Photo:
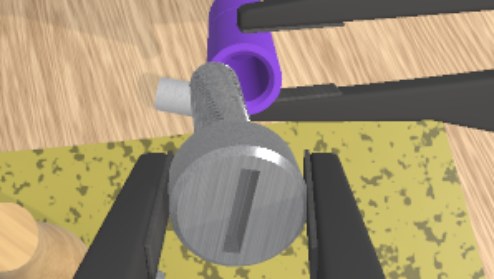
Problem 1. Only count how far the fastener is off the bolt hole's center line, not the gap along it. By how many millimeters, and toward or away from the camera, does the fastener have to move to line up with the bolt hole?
1.5 mm away from the camera.
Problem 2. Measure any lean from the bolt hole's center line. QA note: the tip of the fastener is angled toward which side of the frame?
Left
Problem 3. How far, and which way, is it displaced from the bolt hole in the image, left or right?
7.4 mm left
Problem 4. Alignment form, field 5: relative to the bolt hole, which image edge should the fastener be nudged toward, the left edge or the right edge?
Right edge
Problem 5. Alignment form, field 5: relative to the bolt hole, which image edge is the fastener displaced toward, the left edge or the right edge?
Left edge
